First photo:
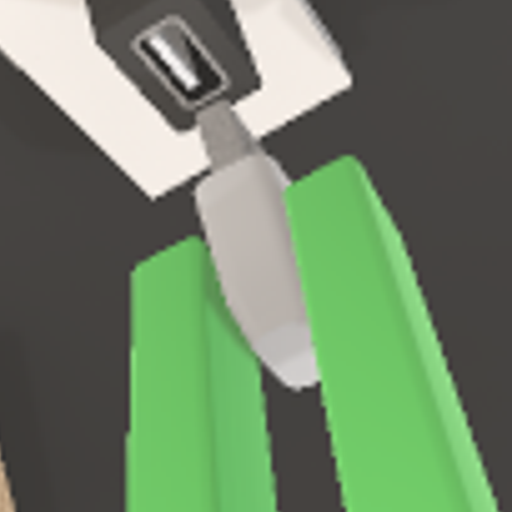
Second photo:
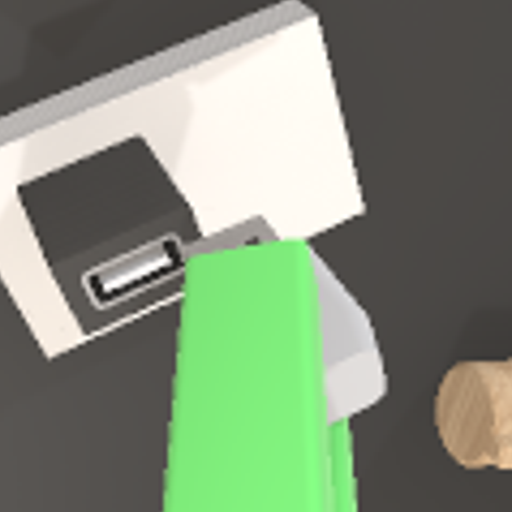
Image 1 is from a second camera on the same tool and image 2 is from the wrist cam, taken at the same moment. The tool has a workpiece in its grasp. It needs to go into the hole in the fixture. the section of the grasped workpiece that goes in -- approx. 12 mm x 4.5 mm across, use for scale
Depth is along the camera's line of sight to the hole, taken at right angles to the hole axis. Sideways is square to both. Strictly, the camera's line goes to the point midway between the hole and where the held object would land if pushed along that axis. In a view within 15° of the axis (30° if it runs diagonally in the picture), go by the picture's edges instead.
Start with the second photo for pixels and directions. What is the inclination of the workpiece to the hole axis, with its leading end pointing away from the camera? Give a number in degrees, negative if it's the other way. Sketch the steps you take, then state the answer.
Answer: If it were straight, the workpiece would be seen about 36° from end-on
It's seen about 36° from end-on
Its rear end leans 36 - 36 = 0°
Answer: 0
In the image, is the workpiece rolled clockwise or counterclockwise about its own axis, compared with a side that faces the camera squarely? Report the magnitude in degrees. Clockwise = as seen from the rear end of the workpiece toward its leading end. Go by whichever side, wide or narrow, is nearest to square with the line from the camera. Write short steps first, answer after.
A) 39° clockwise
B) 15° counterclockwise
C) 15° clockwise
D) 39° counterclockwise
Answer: Across its leading end, its midline runs from (184,259) to (264,225)
Square to the camera, that would run from (188,267) to (260,217)
So it's rolled about 15° clockwise
Answer: C
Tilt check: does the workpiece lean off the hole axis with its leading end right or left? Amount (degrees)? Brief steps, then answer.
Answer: Leading end at (224,242)
30 mm back along its center line: (313,368)
If it were straight, that would be at (313,368)
The difference has a component of 0.0 px right
At about 8.69 px/mm, that's 0.0 / 8.69 = 0.0 mm
Its rear end leans asin(0.0 / 30) = 0° that way
Answer: 0°
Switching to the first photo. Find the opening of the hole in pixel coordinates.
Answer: (182,63)
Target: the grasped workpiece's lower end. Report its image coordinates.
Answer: (229,132)
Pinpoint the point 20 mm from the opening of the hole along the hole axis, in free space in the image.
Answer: (220,182)
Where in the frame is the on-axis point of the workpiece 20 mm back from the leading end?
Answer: (269,249)
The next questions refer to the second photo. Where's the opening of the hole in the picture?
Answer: (136,271)
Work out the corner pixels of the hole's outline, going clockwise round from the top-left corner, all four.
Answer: (85,276), (173,236), (185,266), (100,305)
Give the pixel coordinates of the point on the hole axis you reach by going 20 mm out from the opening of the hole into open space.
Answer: (182,354)
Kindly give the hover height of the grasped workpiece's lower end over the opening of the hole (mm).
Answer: 1.7
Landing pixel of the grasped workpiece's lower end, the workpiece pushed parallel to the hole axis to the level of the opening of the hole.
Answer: (220,236)
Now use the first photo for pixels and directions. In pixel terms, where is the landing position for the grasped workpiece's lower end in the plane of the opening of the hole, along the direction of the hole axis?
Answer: (226,123)
